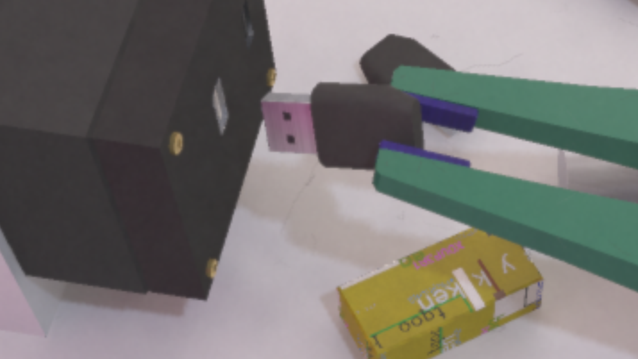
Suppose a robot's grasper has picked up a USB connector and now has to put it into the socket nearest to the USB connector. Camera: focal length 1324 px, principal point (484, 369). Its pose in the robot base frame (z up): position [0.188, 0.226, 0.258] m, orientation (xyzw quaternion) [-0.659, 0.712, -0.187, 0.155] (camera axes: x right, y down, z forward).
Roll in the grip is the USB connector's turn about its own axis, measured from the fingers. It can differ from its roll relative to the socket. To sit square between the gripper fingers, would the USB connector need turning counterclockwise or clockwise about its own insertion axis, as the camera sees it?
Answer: Counterclockwise
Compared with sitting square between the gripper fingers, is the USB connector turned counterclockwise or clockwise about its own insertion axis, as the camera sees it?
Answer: Clockwise
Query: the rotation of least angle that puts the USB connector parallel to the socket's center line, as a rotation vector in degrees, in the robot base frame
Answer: [12, -3, 3]
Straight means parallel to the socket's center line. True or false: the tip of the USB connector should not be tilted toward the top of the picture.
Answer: False
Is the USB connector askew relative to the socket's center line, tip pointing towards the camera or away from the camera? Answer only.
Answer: Away
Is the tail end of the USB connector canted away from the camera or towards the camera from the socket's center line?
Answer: Towards
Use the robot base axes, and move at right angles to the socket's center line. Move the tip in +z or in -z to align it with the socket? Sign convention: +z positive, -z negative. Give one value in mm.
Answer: 0.1
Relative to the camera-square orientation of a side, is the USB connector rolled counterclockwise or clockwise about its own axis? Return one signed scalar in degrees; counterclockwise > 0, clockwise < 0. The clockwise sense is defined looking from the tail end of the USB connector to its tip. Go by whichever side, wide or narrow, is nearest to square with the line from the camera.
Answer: 25.7
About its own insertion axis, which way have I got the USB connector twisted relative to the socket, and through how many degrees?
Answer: Clockwise, through 25.5 degrees.
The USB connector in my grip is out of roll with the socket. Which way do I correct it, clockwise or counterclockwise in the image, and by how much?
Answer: Counterclockwise, by 25.5°.
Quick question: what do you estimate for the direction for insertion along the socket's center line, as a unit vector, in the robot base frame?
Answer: [0.25, 0.97, 0.00]
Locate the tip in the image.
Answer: (268, 122)
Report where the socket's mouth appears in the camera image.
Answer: (220, 106)
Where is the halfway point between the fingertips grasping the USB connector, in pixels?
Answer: (383, 126)
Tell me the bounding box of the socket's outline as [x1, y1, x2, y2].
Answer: [212, 79, 227, 133]
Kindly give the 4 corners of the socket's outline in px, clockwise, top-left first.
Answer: (218, 79), (227, 116), (221, 133), (212, 96)
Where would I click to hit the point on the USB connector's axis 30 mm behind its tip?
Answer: (400, 129)
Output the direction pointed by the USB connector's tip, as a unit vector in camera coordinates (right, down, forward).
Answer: [-0.96, -0.10, 0.26]
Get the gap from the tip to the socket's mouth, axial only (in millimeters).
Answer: 11.1 mm
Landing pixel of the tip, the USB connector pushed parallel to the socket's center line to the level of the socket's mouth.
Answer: (217, 114)
